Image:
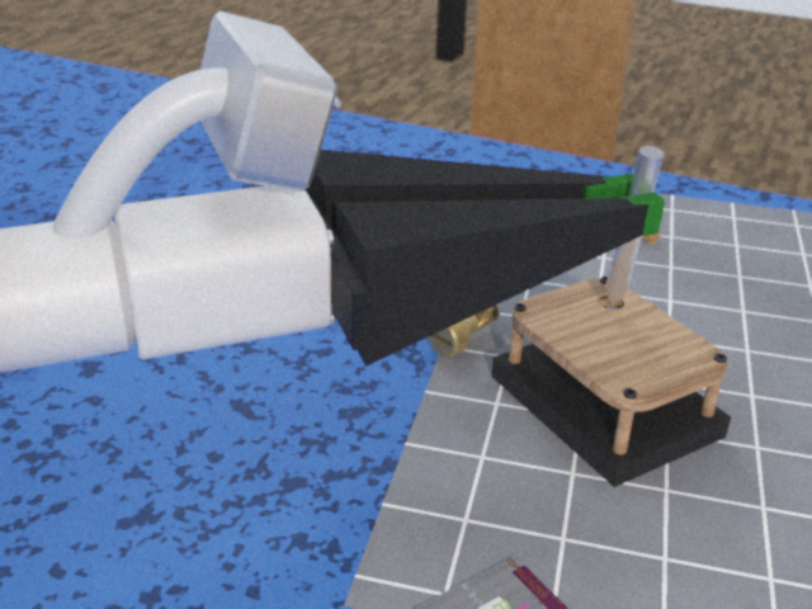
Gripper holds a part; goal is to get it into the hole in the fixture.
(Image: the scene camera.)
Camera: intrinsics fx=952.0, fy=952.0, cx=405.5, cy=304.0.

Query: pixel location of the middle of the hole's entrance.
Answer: [611, 302]

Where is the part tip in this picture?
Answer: [613, 298]

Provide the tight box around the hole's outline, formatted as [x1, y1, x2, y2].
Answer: [597, 295, 624, 309]

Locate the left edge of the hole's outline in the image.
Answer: [597, 300]

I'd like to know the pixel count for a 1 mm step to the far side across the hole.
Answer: 1.2

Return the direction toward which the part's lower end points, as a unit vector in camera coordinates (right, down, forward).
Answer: [-0.07, 0.78, 0.62]

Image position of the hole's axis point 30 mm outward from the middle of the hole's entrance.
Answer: [621, 238]

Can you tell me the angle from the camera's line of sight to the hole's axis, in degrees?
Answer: 59°

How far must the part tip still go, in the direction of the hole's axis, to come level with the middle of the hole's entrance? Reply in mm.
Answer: 6 mm

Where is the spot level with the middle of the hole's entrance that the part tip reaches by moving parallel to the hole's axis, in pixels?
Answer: [611, 311]

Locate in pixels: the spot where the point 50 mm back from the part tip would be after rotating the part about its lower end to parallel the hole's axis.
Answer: [632, 185]

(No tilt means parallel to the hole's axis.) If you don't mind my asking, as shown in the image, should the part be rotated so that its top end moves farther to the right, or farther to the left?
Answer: Its top end should move 4° farther to the left.

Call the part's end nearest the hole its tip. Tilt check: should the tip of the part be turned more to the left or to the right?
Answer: right

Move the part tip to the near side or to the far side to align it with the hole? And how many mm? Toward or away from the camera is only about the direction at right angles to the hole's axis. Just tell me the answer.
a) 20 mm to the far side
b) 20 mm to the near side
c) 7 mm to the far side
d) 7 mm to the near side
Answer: c

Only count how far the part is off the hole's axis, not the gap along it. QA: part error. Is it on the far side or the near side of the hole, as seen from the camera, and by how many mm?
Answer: Near side, 7 mm

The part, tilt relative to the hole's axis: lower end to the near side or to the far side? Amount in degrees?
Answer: far side, 6°

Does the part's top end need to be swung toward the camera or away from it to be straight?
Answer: The top end needs to be swung away from the camera.

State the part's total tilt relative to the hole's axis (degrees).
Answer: 7°
